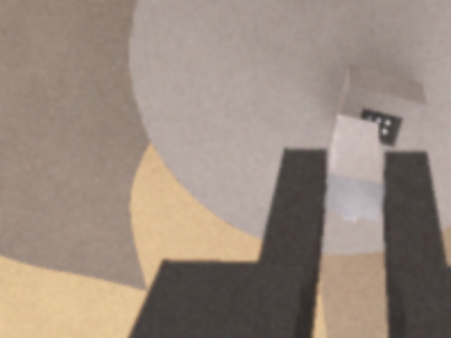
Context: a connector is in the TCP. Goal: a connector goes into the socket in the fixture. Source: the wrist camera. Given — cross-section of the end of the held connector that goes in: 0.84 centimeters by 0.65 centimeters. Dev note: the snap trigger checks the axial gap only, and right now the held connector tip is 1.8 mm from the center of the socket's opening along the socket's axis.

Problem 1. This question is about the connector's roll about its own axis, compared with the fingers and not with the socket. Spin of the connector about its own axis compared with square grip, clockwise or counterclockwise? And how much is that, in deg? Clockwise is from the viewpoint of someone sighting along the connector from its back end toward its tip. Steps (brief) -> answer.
Across its tip, its midline runs from (334, 128) to (374, 136)
Square in the fingers, that would run from (334, 132) to (374, 133)
So it's rolled about 12° clockwise
Answer: 12° clockwise

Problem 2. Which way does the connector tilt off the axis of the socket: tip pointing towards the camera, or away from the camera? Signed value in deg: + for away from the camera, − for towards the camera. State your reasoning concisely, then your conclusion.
If it were straight, the connector would be seen about 22° from end-on
It's seen about 22° from end-on
Its back end leans 22 - 22 = 0°
Answer: 0

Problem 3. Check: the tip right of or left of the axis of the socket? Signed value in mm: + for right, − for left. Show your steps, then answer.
Tip at (354, 132), socket at (378, 127)
Gap along the axis ≈ 1.8 mm
Pushed straight in, it lands at (354, 129)
Its miss has a component of 24.2 px left
Scale that way ≈ 4.73 px/mm
Offset = 24.2 / 4.73 = 5.1 mm
Answer: -5.1

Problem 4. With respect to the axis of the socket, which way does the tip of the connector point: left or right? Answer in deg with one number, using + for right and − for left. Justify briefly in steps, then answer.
Tip at (354, 132)
20 mm back along its center line: (354, 173)
If it were straight, that would be at (354, 173)
The difference has a component of 0.0 px left
At about 5.37 px/mm, that's 0.0 / 5.37 = 0.0 mm
Its back end leans asin(0.0 / 20) = 0° that way
Answer: 0

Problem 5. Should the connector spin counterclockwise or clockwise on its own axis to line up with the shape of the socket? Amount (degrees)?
2° clockwise

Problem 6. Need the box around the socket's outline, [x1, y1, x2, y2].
[354, 107, 403, 147]

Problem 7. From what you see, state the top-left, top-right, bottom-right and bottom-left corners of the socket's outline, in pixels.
(362, 107), (403, 118), (394, 147), (354, 137)

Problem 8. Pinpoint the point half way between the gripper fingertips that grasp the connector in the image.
(355, 176)

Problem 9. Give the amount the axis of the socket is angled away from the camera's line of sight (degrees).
22

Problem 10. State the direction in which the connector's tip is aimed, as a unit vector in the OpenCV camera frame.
[-0.02, -0.27, 0.96]

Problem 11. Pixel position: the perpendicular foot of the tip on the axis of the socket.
(379, 131)
